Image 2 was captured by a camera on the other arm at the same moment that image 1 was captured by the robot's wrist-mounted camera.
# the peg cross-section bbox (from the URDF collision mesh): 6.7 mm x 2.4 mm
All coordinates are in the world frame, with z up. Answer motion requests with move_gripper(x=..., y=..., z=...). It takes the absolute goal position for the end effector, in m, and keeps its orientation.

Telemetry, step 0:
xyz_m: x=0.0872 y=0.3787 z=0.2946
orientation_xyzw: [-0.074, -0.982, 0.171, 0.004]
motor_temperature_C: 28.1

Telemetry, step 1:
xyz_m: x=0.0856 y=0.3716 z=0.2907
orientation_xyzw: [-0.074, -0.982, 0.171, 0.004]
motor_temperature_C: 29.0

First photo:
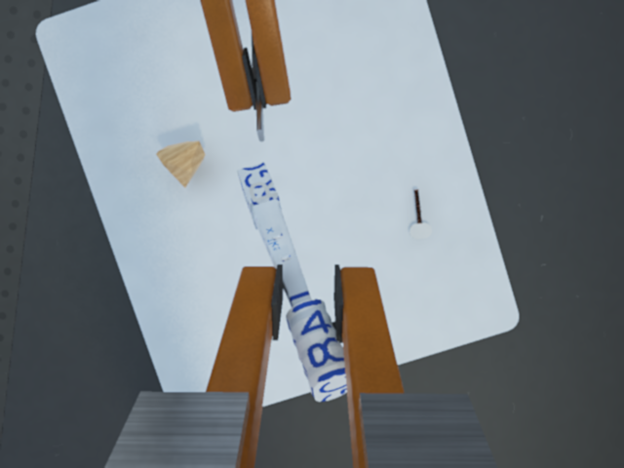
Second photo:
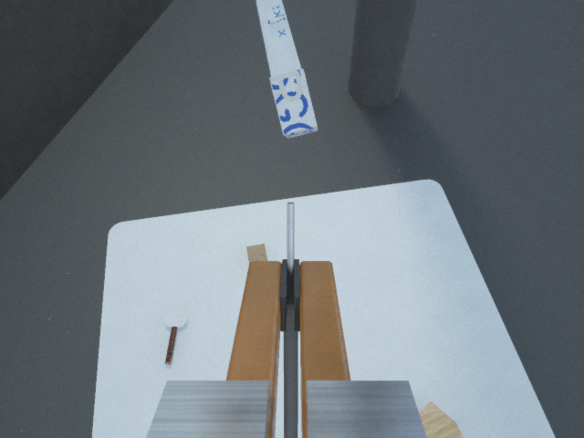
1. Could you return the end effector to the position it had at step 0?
move_gripper(x=0.0872, y=0.3787, z=0.2946)
